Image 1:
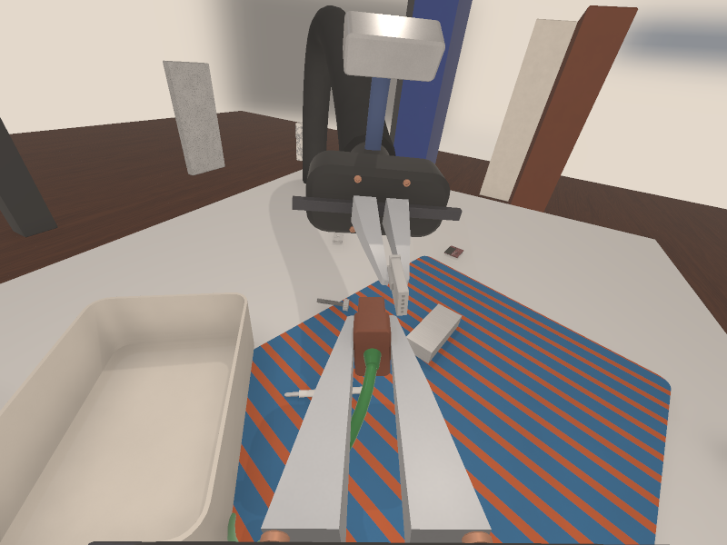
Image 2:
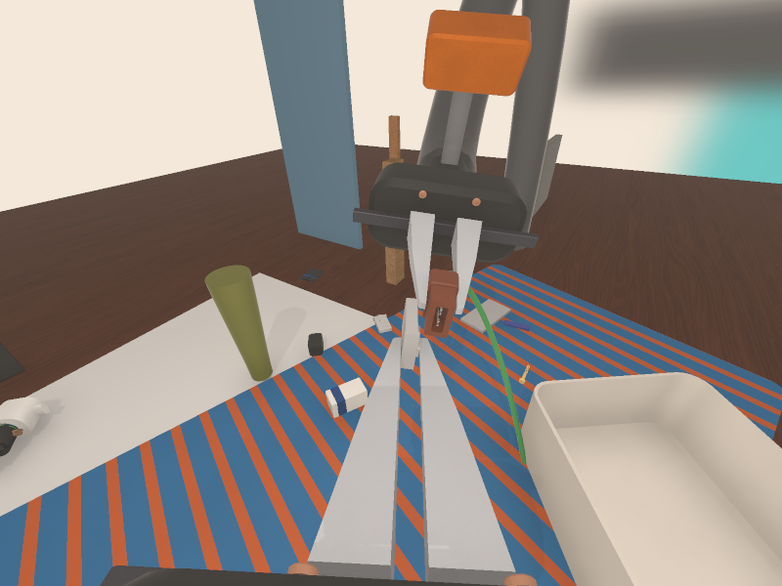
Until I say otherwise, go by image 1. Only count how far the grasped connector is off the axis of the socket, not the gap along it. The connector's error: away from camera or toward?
Toward the camera.
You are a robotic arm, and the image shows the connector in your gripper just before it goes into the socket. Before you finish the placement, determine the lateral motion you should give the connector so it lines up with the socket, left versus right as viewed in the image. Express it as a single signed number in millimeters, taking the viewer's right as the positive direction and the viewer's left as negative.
-14.6 mm
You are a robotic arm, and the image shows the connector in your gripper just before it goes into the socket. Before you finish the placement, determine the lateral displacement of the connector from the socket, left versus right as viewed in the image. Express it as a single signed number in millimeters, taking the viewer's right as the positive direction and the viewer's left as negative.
+14.6 mm
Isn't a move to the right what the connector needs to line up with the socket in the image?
No
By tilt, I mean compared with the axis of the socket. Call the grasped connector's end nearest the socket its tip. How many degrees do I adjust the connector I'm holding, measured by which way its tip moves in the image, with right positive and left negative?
-3°
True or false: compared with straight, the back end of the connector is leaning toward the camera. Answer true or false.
true
